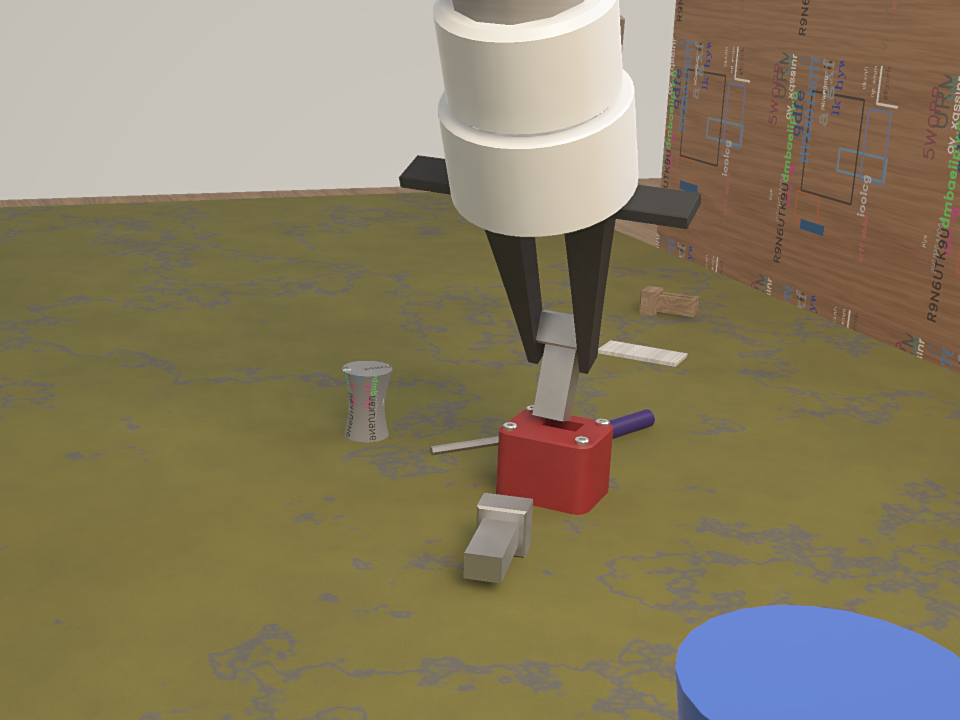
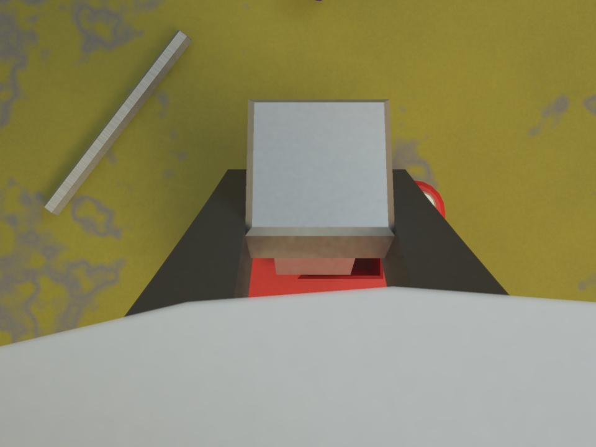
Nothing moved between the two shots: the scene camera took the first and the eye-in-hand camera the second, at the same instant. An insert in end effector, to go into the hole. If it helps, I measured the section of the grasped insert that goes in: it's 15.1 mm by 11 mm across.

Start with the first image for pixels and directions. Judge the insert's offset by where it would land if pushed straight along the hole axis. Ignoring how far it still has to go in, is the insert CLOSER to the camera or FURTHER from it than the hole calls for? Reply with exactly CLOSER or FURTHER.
FURTHER
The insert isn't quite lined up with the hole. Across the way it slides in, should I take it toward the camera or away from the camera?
toward
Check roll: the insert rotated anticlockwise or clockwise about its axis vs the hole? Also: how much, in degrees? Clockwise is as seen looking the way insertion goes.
0°
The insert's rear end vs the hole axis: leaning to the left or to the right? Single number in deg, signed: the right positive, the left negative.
7
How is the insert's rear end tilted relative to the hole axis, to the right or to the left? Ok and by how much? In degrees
right, 7°
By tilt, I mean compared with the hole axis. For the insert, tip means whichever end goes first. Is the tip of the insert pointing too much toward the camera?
Yes
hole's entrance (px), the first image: (563, 423)
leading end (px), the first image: (551, 417)
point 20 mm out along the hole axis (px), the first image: (565, 382)
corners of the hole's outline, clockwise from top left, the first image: (541, 424), (551, 416), (584, 422), (574, 431)
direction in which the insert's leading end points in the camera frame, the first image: [-0.18, 0.98, 0.04]
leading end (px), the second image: (313, 248)
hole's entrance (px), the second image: (340, 245)
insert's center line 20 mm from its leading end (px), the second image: (315, 220)
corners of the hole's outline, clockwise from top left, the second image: (300, 215), (380, 215), (380, 276), (300, 275)
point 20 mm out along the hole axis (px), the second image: (344, 249)
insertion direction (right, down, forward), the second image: [0.02, -0.01, 1.00]
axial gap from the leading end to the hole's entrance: 2 mm
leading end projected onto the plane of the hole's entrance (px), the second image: (313, 248)
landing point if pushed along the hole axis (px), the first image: (551, 421)
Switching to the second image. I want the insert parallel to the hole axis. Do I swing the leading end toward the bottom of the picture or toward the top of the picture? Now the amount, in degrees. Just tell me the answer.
up, 17°
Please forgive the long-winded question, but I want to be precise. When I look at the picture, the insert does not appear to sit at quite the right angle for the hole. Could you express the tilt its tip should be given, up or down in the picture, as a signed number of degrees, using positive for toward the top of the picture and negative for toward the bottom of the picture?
+17°
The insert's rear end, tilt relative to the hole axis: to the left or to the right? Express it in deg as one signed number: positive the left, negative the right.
-1
